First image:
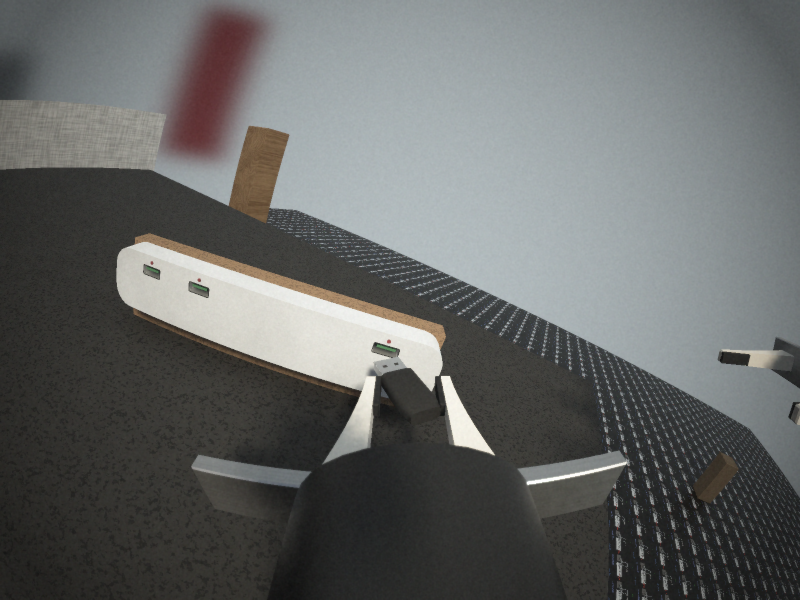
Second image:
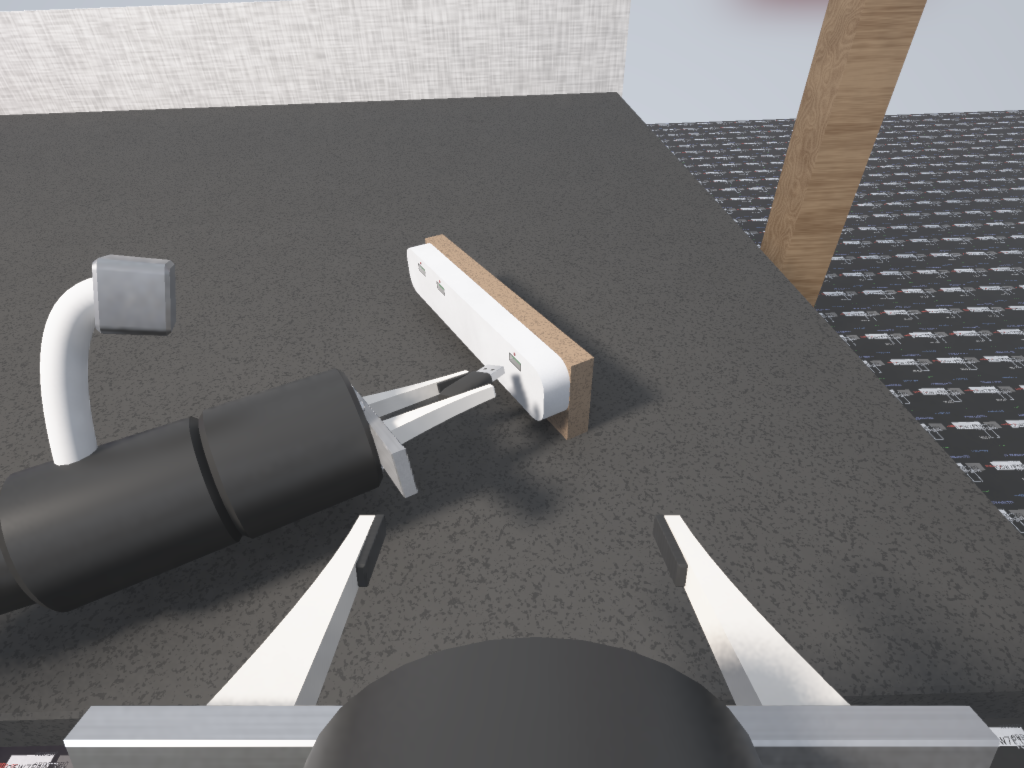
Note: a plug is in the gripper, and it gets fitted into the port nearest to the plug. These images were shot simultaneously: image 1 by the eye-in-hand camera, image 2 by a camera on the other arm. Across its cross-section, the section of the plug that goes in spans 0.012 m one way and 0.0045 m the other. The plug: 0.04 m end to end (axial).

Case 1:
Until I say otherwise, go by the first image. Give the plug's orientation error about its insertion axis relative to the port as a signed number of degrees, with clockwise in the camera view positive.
-18°
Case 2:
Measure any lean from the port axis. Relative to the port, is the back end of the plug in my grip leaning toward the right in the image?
Yes
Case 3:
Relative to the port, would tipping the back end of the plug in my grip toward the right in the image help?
No
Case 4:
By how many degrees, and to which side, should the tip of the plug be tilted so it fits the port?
23° to the right
